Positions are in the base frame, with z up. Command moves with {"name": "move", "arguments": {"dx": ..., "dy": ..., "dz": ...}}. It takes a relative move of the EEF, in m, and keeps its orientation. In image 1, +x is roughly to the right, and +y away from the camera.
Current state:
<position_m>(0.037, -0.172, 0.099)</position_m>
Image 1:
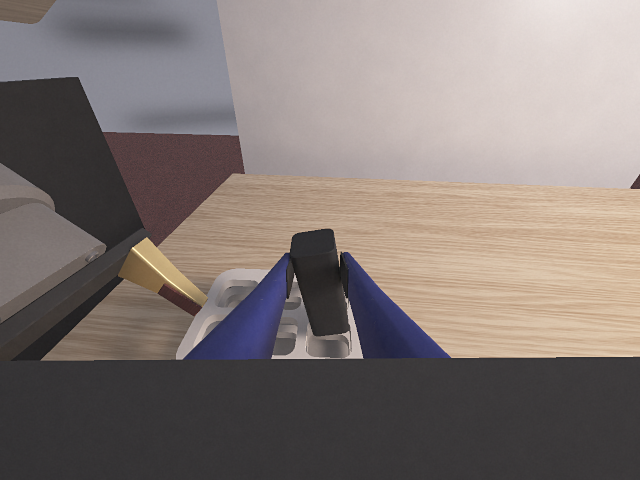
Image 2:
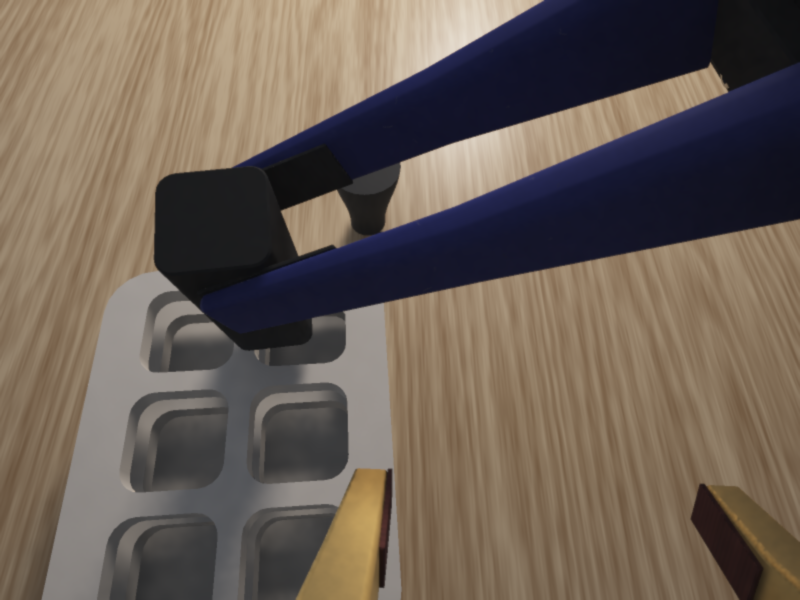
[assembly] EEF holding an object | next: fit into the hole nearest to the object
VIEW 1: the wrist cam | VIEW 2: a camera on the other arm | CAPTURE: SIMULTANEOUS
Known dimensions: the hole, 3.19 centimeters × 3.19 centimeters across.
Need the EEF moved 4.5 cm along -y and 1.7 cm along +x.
{"name": "move", "arguments": {"dx": 0.017, "dy": -0.045, "dz": 0.000}}

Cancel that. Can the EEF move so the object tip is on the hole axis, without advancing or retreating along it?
{"name": "move", "arguments": {"dx": 0.000, "dy": -0.008, "dz": 0.000}}
